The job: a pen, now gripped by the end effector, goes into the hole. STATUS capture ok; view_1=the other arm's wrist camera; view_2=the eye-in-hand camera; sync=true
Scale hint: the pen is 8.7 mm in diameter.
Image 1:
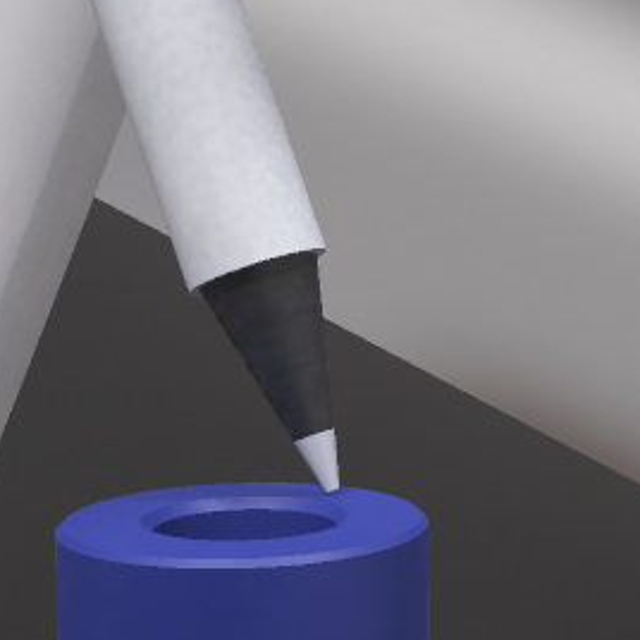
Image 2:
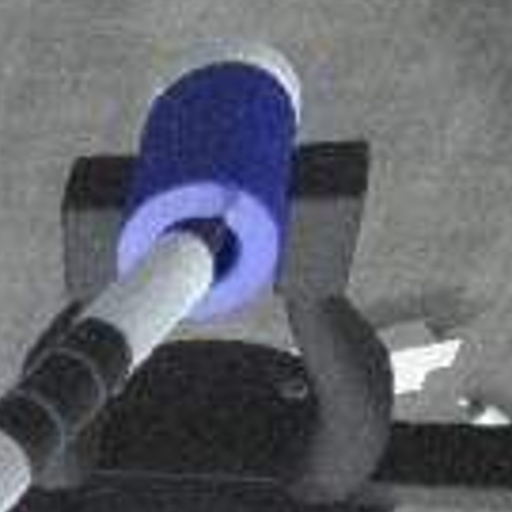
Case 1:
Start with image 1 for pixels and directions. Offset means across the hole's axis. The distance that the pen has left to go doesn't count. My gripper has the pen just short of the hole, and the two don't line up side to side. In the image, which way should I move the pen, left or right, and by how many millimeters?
Left, 5.1 mm
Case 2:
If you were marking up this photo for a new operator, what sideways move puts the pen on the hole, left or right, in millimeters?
Left, 5.1 mm
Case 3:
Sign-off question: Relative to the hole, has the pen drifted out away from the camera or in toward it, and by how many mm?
Out away from the camera, 5.6 mm
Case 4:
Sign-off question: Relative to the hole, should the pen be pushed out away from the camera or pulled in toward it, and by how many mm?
In toward the camera, 5.6 mm
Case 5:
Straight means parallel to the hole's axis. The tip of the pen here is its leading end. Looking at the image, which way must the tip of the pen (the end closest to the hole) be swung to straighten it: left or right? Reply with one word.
left
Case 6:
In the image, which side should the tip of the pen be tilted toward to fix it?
Left
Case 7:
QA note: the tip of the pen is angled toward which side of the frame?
Right
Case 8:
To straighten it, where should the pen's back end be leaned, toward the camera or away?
It should be leaned toward the camera.
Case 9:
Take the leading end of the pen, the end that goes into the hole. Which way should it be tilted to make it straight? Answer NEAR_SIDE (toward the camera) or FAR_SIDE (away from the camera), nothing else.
FAR_SIDE
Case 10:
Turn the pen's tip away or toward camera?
away
